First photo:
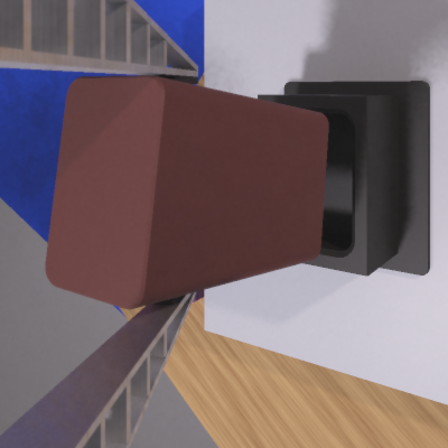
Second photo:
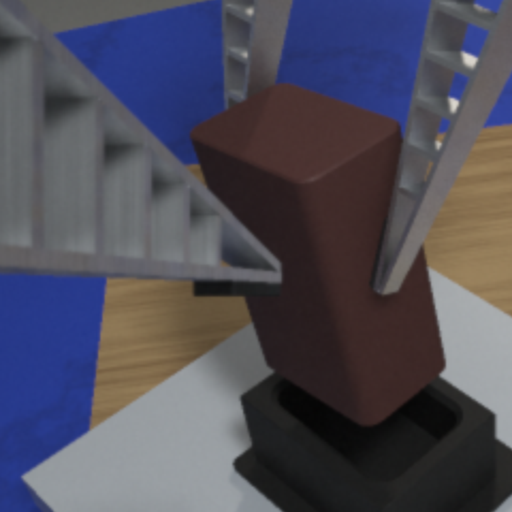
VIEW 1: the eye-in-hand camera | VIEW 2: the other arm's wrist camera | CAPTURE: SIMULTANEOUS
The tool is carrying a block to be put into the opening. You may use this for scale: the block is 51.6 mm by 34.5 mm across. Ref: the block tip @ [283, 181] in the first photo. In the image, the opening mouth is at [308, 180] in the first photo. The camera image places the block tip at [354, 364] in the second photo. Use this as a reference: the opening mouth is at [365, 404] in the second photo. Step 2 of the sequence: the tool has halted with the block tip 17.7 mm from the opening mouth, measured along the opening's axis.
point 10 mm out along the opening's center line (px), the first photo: [295, 184]
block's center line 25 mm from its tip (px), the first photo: [243, 182]
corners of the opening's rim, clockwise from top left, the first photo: [270, 112], [350, 114], [350, 254], [270, 240]
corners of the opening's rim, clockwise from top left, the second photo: [269, 394], [350, 335], [464, 414], [382, 483]
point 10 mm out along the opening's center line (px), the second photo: [362, 383]
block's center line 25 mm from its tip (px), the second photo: [337, 300]
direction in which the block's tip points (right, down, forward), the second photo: [0.14, 0.78, 0.60]
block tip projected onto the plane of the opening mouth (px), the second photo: [360, 402]
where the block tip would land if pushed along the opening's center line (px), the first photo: [307, 175]
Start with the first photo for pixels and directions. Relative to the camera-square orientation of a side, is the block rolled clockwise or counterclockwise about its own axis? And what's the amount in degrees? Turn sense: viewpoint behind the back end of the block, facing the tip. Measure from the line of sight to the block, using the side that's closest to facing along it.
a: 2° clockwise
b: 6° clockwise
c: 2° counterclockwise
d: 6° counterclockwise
b
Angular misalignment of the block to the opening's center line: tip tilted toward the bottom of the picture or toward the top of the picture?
down
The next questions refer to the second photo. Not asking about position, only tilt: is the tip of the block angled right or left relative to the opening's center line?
right
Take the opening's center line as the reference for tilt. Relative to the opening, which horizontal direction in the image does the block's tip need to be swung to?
Left
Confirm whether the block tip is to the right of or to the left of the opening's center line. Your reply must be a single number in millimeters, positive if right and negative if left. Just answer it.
-2
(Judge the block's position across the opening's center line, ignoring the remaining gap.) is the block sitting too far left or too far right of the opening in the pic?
too far left
